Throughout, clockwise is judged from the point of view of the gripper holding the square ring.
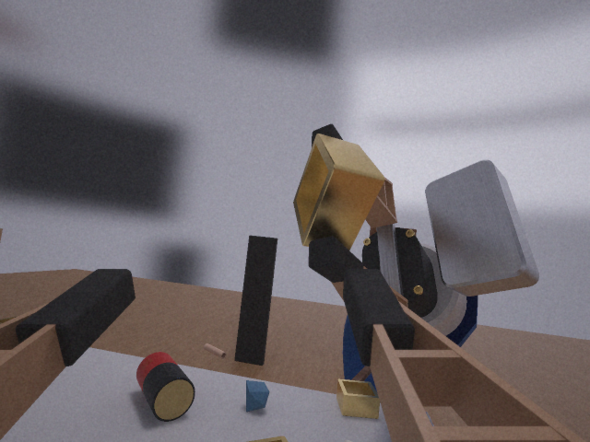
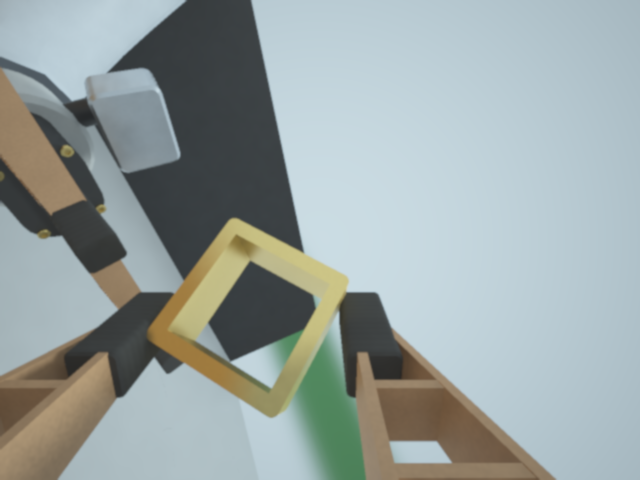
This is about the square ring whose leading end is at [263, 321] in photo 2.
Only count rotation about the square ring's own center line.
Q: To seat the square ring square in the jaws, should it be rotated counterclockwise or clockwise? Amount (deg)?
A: 29.0° counterclockwise
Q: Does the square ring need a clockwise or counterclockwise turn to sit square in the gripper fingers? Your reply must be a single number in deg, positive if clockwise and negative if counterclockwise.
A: -29.0
